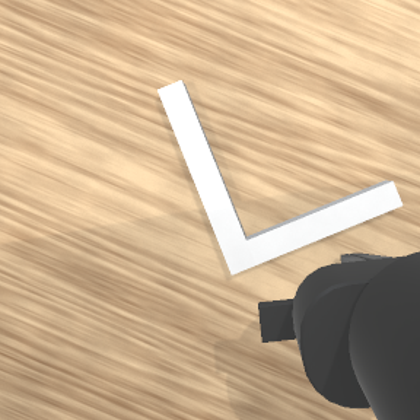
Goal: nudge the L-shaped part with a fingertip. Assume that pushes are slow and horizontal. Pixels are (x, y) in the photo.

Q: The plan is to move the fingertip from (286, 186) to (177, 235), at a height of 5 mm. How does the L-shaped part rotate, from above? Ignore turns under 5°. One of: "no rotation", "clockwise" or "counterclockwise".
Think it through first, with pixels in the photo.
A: In the photo, it goes mostly left.
The center of mass is at (258, 196).
The push's line passes through the center of mass.
Pushing left, through the center of mass, slides it with almost no turn.
Answer: no rotation
